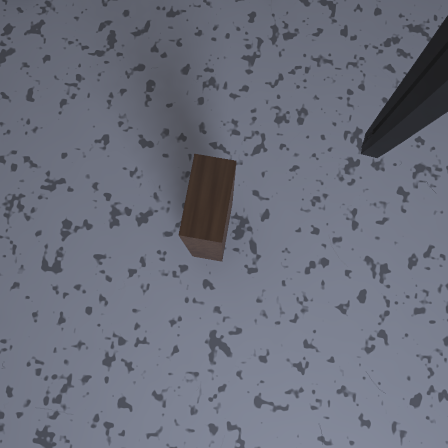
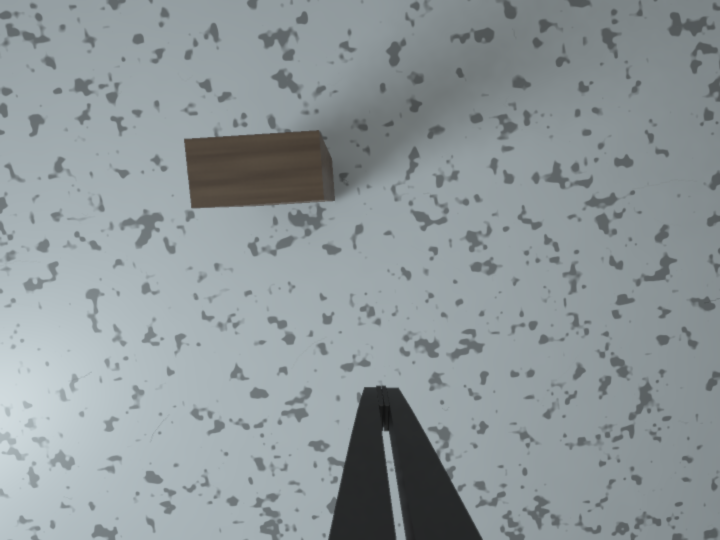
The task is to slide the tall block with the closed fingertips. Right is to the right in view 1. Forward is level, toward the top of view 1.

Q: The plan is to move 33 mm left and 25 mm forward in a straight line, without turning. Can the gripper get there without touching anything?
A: Yes.
